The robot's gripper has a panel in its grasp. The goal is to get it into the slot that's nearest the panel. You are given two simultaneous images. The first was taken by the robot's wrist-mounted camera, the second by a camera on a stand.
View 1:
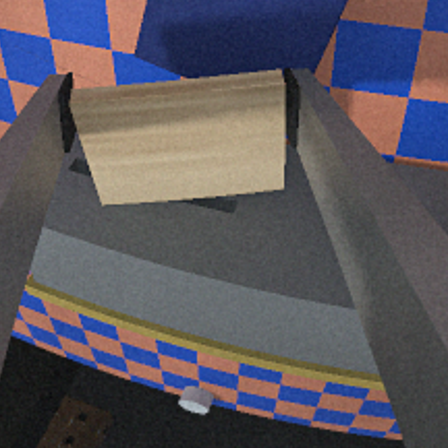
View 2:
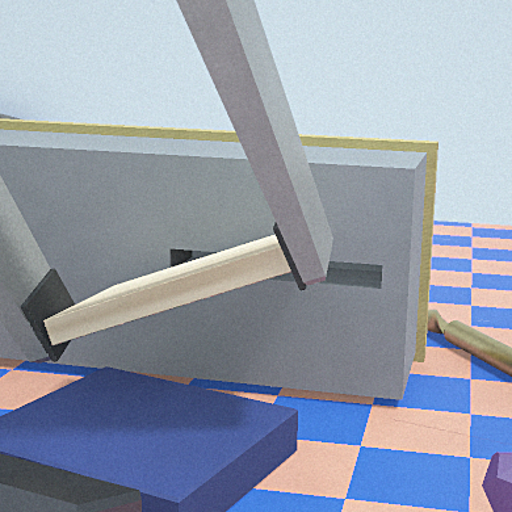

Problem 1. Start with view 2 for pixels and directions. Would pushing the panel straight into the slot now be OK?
Not yet. Tilt the panel's back end 4° left and 5° toward the bottom of the picture, pivoting on its leading end. Roll it 21° clockwise, as seen from its back end. Shift the panel 14.2 mm right and 1.1 mm toward the bottom of the picture. Then slide it straight in.
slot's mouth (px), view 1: (150, 185)
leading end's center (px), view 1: (192, 191)
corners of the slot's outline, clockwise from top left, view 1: (76, 157), (238, 199), (233, 214), (67, 169)
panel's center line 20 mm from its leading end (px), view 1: (185, 148)
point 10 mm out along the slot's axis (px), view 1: (148, 164)
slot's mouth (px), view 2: (273, 268)
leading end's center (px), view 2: (217, 264)
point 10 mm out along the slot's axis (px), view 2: (263, 277)
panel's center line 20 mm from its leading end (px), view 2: (197, 277)
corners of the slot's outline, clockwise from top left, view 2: (170, 248), (382, 265), (381, 288), (170, 271)
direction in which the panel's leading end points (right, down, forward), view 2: [0.12, -0.12, 0.99]
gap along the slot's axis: 2.9 mm
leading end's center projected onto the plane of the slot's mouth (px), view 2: (220, 261)
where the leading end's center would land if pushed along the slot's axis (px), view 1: (192, 197)
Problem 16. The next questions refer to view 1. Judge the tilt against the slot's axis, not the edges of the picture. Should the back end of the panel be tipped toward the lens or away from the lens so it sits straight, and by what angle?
Away from the lens, 3°
